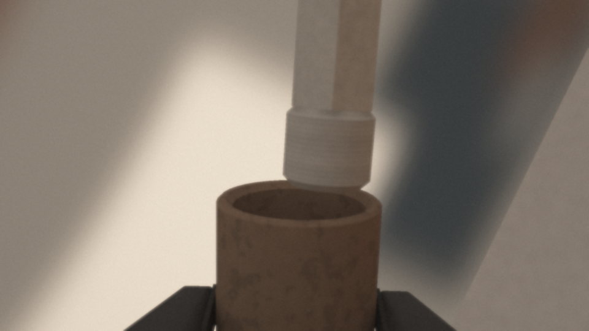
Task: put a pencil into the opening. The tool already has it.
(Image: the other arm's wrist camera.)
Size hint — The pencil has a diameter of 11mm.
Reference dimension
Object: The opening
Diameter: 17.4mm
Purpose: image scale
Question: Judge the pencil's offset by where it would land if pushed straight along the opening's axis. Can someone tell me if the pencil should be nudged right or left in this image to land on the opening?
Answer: It should be nudged left.
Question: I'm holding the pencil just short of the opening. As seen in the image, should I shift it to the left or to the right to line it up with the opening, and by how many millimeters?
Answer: To the left, 3 mm
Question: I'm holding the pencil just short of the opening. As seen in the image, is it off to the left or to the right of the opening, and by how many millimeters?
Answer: To the right, 3 mm
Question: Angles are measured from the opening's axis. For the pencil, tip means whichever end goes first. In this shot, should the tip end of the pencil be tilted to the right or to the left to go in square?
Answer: It should be tilted to the right.
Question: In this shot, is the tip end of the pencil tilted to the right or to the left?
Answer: It's tilted to the left.
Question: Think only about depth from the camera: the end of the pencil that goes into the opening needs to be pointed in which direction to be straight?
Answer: Away from the camera
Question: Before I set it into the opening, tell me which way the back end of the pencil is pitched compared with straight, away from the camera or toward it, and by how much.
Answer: Away from the camera by 2°
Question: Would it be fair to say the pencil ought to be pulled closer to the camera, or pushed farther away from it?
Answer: pushed
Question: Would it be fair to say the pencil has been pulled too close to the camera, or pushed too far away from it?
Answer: pulled
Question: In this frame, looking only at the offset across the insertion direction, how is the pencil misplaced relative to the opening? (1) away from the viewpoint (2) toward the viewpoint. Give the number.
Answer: 2
